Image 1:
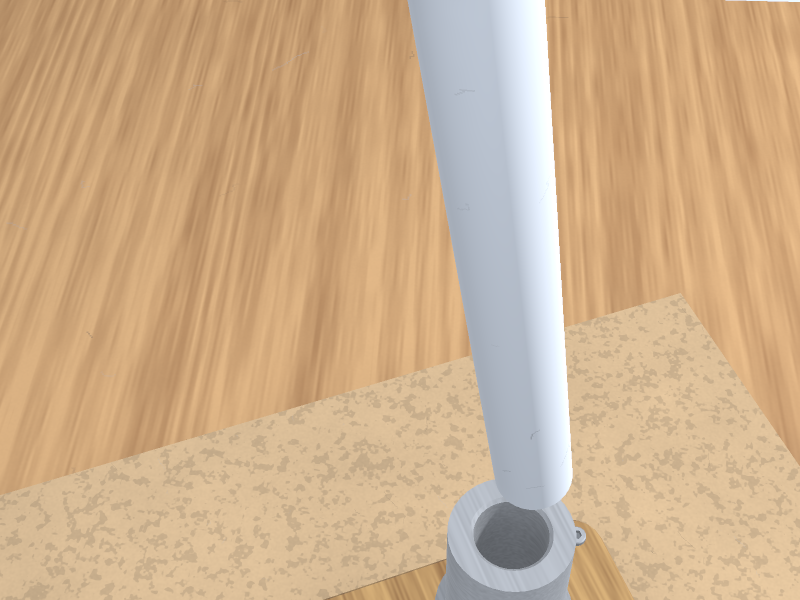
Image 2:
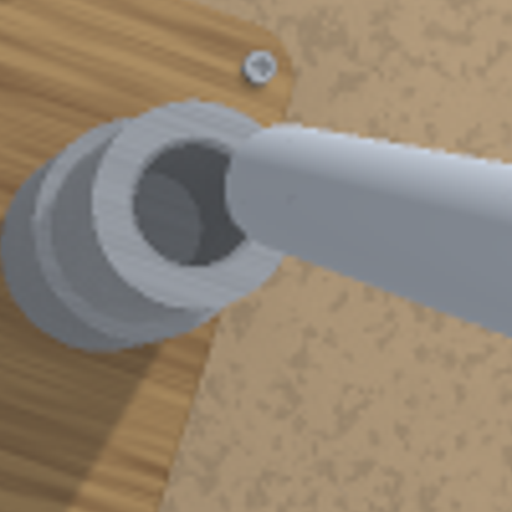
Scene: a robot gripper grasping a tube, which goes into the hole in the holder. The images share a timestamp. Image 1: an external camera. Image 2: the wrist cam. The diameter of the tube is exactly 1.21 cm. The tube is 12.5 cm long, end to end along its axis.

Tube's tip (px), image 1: (533, 473)
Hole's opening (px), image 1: (511, 532)
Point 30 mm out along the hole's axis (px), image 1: (522, 434)
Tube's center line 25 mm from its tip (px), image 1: (523, 396)
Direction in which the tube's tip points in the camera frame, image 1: [0.14, 0.56, 0.82]
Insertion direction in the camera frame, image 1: [0.02, 0.66, 0.75]
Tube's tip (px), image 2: (285, 187)
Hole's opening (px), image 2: (195, 204)
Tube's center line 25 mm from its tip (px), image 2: (358, 207)
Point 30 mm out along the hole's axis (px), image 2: (262, 173)
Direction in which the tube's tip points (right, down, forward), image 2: [-0.16, -0.14, 0.98]
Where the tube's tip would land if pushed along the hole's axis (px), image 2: (230, 211)
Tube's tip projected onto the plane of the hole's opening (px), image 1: (523, 550)
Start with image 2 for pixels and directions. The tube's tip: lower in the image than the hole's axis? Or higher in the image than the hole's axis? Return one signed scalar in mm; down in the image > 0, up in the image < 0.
0.6
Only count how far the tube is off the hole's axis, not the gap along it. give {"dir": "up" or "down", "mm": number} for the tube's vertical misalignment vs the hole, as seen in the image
{"dir": "down", "mm": 0.6}
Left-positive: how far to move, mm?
3.8 mm
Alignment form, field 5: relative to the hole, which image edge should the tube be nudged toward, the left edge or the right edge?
Left edge
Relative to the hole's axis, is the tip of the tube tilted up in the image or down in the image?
Up
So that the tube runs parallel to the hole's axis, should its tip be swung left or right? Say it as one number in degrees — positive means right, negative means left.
1
